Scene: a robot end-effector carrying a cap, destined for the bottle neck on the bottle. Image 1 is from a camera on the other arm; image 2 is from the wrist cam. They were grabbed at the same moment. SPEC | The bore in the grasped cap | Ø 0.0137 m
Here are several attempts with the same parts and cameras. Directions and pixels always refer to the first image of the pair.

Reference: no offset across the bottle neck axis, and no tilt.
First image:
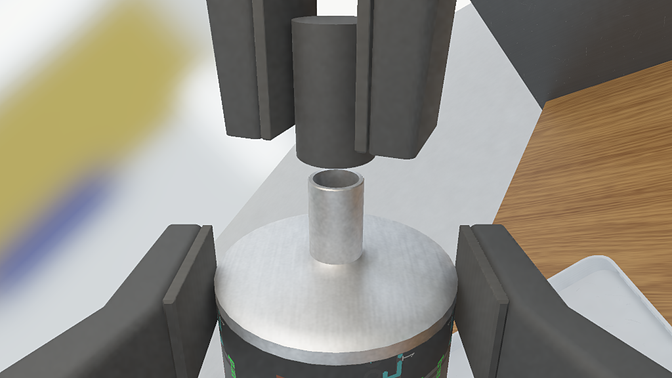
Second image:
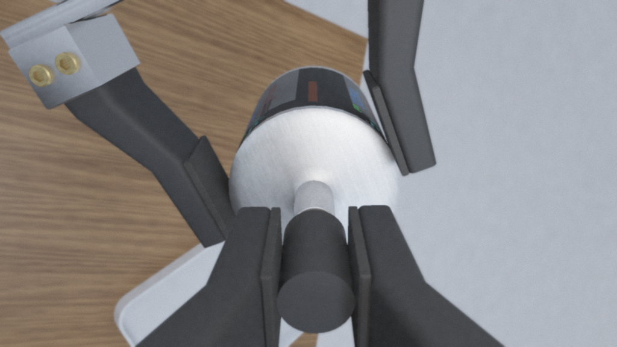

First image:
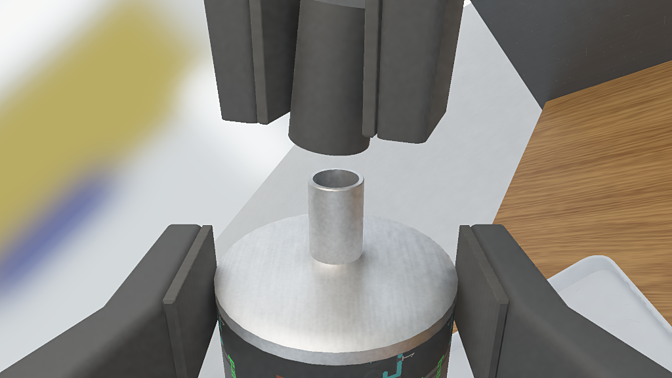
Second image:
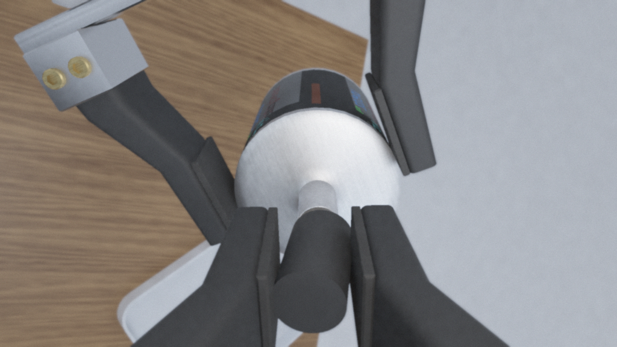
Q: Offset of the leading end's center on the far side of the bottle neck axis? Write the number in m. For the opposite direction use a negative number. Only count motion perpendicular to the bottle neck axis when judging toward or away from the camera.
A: -0.0012
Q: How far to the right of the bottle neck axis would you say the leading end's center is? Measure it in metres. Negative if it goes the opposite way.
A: -0.0015
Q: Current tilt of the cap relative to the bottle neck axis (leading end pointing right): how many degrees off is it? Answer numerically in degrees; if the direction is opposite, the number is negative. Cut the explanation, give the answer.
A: -7
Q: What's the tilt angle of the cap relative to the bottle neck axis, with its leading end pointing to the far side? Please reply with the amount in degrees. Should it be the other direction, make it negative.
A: 3
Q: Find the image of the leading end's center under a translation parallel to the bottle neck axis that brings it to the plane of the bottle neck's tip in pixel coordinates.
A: (329, 180)
